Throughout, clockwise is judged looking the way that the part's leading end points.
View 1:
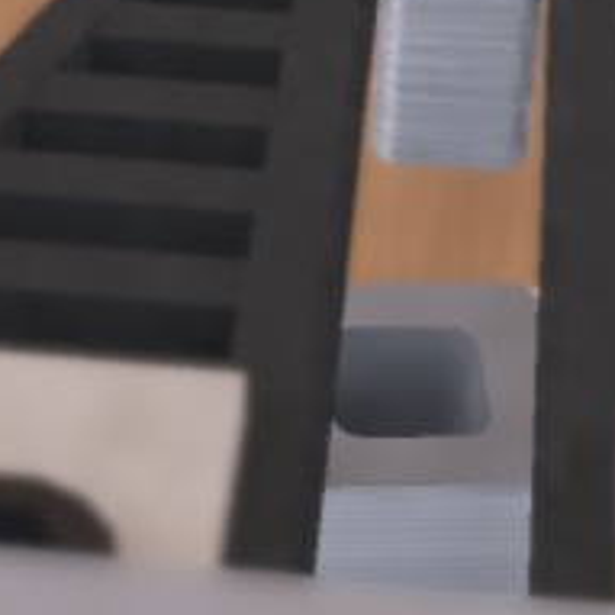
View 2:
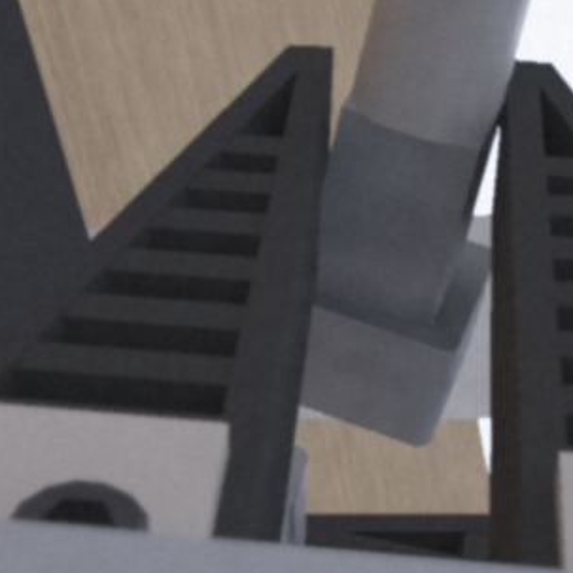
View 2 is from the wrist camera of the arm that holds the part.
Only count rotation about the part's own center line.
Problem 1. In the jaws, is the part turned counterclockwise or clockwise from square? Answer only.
clockwise
